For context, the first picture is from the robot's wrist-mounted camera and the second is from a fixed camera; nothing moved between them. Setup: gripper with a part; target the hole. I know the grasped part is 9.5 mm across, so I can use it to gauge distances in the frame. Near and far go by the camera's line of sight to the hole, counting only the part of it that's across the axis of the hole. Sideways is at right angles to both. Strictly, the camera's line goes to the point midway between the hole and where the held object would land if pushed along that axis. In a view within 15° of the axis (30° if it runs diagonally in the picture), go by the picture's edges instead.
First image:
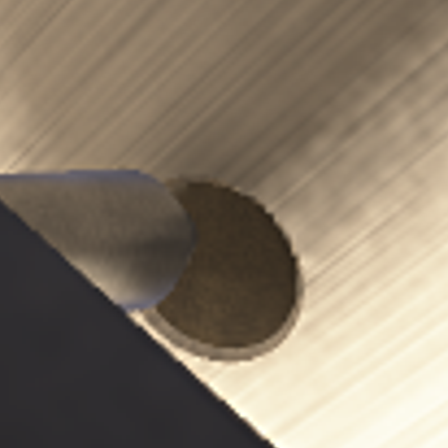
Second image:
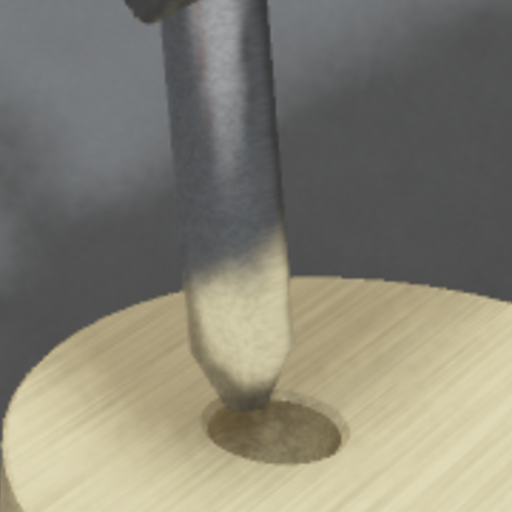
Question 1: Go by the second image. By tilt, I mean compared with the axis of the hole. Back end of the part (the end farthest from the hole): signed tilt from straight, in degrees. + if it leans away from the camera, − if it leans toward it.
14°
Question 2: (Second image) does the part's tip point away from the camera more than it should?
no
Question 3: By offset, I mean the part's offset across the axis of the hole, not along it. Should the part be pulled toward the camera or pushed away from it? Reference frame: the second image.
pulled
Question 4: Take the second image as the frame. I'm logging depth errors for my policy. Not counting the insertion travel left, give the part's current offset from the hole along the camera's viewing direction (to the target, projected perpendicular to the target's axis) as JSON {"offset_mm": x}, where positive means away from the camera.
{"offset_mm": 1.7}
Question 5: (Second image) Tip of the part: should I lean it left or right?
Left.
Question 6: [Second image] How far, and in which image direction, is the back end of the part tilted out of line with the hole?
10° to the left
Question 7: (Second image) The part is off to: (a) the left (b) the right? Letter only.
a
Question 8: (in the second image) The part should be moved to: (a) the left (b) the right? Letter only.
b
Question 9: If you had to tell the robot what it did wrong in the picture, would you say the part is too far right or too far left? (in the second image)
I'd say it's too far left.
